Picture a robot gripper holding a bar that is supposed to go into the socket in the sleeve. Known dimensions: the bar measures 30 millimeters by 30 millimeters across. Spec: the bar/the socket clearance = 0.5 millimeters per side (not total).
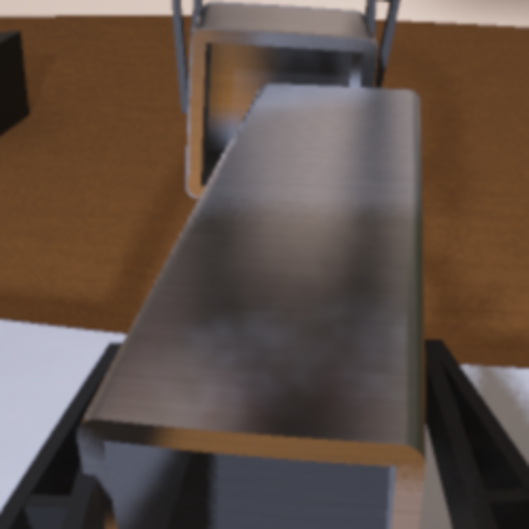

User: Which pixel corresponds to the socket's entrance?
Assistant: (279,120)

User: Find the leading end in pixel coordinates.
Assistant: (336,163)

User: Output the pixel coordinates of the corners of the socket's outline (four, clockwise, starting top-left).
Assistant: (205,42), (363,52), (348,194), (200,186)

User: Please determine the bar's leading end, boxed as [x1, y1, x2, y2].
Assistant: [257, 83, 420, 239]

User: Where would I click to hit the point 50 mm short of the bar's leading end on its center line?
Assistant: (308,293)

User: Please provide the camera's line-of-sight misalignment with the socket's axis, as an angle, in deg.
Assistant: 21°

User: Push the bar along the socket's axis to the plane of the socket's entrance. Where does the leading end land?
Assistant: (332,135)

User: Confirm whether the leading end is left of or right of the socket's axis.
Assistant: Right

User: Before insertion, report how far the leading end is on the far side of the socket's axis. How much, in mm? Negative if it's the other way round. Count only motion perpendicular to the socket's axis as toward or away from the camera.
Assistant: 4.0

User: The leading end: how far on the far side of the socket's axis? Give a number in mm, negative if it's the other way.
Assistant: 4.0

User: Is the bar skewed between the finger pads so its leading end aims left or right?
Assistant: Right

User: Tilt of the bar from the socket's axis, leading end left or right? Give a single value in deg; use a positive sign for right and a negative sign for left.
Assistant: 8

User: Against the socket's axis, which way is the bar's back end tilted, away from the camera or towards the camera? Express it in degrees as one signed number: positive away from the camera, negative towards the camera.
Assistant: -3

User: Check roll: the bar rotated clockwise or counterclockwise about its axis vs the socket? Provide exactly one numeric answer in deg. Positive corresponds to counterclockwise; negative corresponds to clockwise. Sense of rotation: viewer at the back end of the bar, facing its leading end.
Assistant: 4
